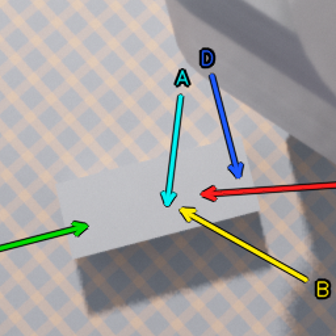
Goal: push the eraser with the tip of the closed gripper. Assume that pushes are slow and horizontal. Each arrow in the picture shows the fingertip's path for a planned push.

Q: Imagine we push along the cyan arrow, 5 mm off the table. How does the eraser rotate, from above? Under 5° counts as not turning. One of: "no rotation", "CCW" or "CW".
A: CW
